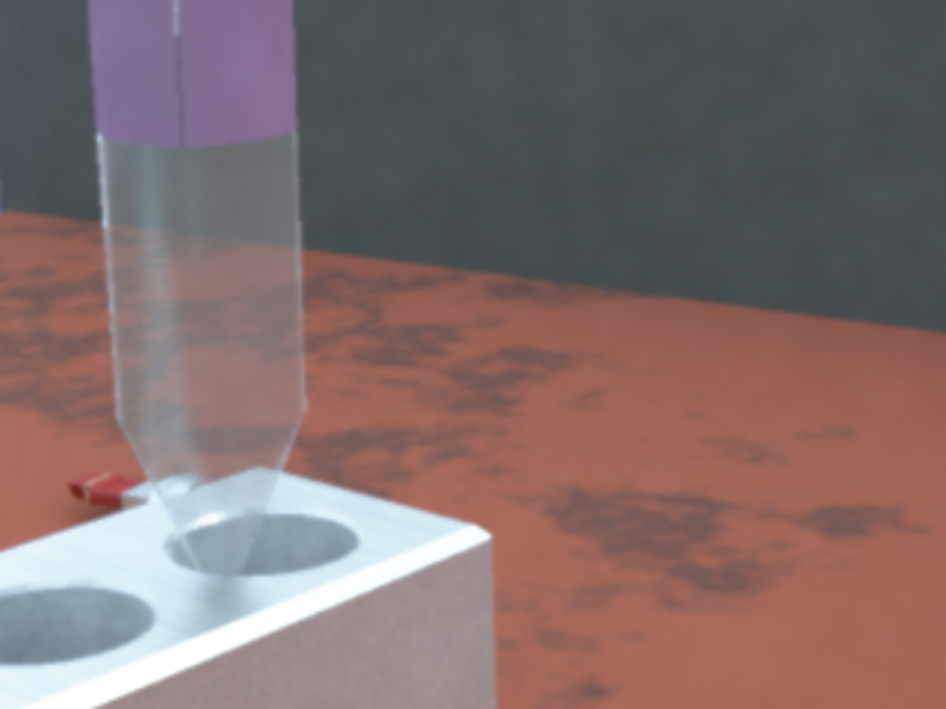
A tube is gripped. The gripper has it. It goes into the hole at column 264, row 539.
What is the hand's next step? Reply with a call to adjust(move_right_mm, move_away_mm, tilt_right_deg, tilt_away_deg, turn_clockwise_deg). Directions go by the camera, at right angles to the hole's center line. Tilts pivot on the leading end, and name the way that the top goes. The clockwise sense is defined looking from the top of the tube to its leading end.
adjust(5.5, 12.0, -1, 3, 0)
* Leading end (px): (220,566)
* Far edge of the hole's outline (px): (260,508)
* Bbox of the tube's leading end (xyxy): [197, 557, 242, 576]
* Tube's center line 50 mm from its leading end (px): (198,141)
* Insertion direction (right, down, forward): [0.03, 0.96, 0.28]
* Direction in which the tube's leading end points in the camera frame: [0.01, 0.95, 0.32]
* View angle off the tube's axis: 67°
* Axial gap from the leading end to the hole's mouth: 1.4 mm
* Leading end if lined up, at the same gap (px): (263,529)
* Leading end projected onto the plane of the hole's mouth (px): (220,577)
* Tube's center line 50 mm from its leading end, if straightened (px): (189,138)
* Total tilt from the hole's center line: 3°
